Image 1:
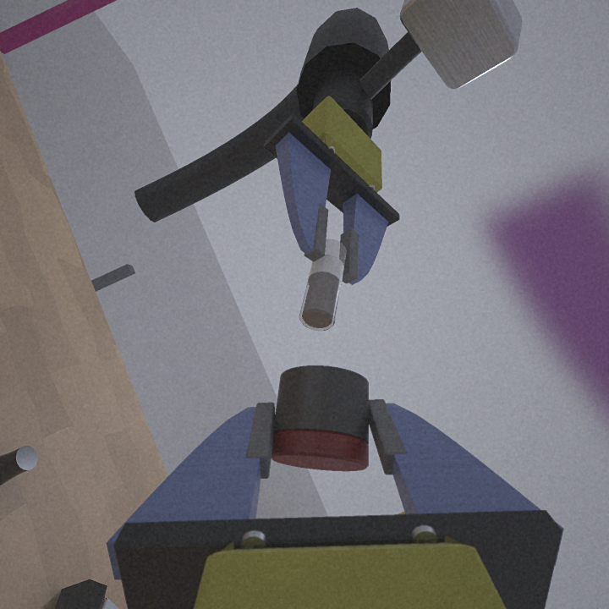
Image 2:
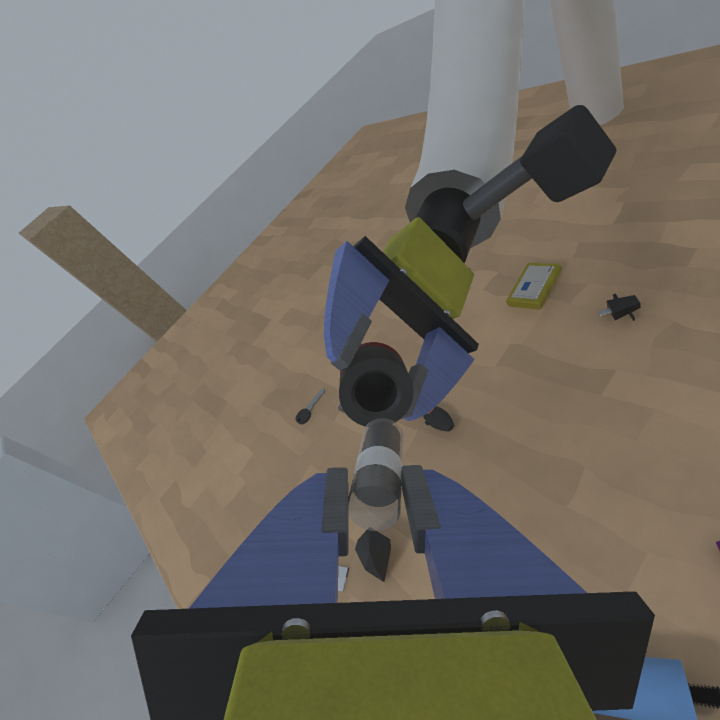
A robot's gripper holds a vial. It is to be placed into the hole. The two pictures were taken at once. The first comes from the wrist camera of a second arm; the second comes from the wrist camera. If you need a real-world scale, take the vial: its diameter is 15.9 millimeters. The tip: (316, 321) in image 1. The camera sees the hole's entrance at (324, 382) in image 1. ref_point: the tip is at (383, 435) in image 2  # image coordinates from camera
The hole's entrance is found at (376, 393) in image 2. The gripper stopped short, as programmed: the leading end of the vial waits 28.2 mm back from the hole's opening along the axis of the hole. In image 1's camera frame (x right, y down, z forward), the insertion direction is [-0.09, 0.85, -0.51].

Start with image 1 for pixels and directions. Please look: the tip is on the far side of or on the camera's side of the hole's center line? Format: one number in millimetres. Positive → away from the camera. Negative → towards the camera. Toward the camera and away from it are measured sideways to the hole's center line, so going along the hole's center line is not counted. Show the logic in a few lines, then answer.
Image 1: tip at (316, 321), hole at (324, 382)
Image 2: tip at (383, 435), hole at (376, 393)
Let g be the gap along the axis, d the offset away from image 1's camera, and s the offset to the right in image 1
s ≈ -5.0 mm
In image 1 it looks 25.4 mm out along the axis: 0.95 g - 0.33 d - 0.01 s = 25.4
In image 2 it looks 0.0 mm across the axis (right is positive): -0.79 d - 0.62 s = 0.0
Solving: g = 28.0 mm, d = 3.9 mm
So: 3.9

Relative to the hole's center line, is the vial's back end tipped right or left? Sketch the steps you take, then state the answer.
Tip at (316, 321)
30 mm back along its center line: (326, 271)
If it were straight, that would be at (321, 266)
The difference has a component of 5.7 px right
At about 2.08 px/mm, that's 5.7 / 2.08 = 2.7 mm
Its back end leans asin(2.7 / 30) = 5° that way, so its tip points left
So: right

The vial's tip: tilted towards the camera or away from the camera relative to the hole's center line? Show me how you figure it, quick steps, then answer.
Tip at (316, 321)
30 mm back along its center line: (326, 271)
If it were straight, that would be at (321, 266)
The difference has a component of 4.3 px away from the camera
At about 1.25 px/mm, that's 4.3 / 1.25 = 3.4 mm
Its back end leans asin(3.4 / 30) = 7° that way, so its tip points towards the camera
So: towards
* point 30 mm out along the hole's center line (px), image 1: (328, 314)
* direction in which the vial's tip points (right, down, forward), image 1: [-0.19, 0.78, -0.60]
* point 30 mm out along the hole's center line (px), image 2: (381, 422)
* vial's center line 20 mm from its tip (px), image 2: (379, 462)
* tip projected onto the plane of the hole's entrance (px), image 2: (378, 406)
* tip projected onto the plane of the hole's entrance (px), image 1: (310, 384)
